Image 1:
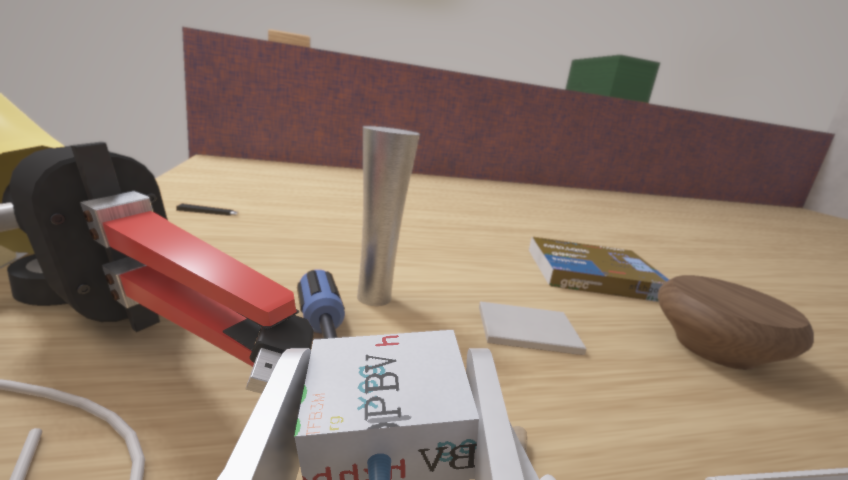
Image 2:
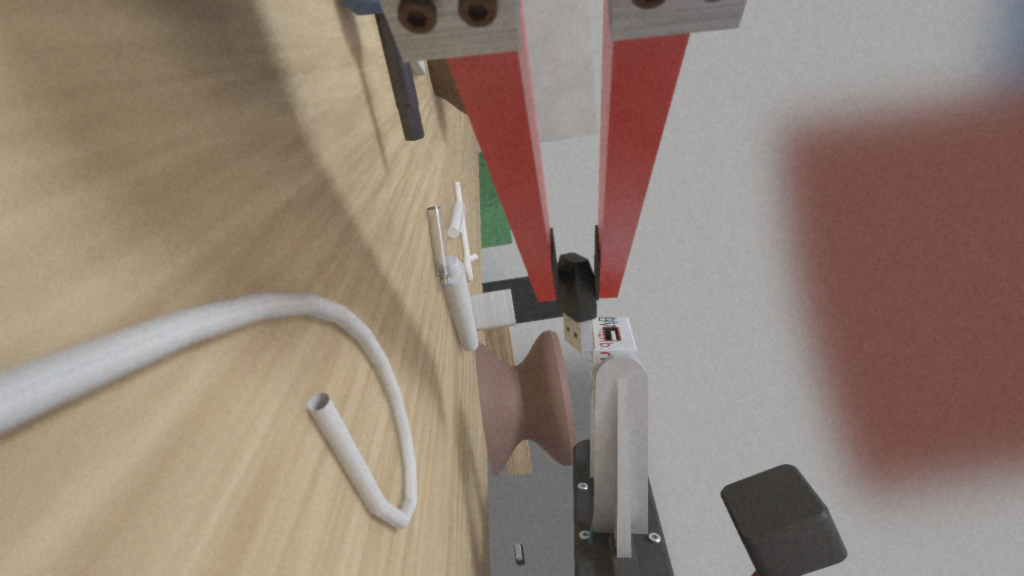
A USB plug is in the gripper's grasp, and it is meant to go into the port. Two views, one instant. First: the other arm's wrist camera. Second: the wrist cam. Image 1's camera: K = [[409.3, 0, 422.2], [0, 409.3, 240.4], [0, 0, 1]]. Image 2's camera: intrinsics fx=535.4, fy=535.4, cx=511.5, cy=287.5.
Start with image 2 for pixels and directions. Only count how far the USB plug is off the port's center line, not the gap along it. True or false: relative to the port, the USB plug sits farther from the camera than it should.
False

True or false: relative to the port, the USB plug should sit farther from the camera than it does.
True

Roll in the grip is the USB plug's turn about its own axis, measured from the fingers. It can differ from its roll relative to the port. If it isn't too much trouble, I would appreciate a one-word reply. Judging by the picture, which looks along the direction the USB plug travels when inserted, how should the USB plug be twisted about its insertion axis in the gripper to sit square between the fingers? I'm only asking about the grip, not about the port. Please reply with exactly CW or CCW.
CW

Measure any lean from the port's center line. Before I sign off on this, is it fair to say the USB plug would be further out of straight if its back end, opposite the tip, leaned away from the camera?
No

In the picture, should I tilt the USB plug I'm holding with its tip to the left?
Yes

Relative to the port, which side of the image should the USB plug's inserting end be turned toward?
Left

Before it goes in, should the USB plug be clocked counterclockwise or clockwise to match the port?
clockwise

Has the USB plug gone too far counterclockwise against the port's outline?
Yes

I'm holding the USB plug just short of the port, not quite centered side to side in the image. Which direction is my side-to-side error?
Leftward.

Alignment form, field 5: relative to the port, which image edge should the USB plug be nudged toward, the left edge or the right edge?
Right edge
